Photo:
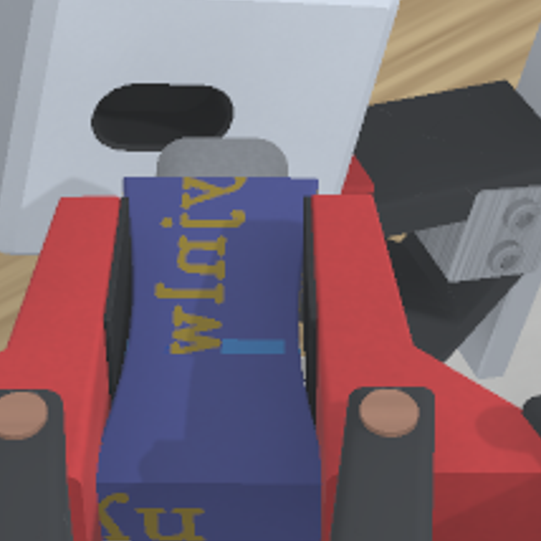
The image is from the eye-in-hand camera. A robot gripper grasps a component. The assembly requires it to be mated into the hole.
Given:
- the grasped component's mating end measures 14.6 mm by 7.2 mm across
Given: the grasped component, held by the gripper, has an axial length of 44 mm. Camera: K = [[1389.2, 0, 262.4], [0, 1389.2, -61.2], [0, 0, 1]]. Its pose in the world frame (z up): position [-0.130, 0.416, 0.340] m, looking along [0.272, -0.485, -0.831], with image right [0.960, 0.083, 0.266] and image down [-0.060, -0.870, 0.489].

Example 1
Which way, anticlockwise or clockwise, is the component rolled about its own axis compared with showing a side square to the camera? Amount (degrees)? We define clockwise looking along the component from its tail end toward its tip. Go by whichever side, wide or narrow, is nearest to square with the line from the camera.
2° anticlockwise
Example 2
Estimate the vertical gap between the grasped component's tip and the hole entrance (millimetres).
8
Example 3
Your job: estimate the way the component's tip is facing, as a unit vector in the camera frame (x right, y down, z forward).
[0.00, -0.54, 0.84]
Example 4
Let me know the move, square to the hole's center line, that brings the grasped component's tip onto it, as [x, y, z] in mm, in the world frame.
[-5.1, 0.8, 0.0]
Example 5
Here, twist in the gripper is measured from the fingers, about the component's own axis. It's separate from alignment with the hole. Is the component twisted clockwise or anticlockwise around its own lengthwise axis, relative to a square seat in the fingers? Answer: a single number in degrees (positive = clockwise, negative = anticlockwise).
1
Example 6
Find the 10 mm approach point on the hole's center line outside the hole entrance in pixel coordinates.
(182, 172)
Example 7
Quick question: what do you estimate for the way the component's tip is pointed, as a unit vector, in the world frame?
[0.27, 0.06, -0.96]
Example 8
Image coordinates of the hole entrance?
(163, 118)
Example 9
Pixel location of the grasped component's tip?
(222, 161)
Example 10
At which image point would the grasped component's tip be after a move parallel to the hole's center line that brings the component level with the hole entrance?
(206, 119)
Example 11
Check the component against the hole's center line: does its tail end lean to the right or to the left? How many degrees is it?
16° left
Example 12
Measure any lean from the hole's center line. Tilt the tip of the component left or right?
Left
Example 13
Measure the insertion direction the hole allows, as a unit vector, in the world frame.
[0.00, 0.00, -1.00]
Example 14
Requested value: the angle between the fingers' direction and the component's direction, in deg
6
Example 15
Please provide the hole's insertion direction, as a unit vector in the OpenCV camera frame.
[-0.27, -0.49, 0.83]
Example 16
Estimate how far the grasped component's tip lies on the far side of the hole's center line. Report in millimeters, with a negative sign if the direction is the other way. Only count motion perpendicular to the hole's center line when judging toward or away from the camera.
2
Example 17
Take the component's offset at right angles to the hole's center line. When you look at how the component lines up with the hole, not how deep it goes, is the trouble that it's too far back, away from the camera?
Yes
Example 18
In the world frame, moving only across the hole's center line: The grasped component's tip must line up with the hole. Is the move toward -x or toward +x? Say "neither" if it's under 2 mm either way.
-x
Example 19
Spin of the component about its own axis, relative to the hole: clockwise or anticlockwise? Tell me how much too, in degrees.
13° anticlockwise
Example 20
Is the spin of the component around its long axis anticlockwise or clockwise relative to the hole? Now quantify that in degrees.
13° anticlockwise
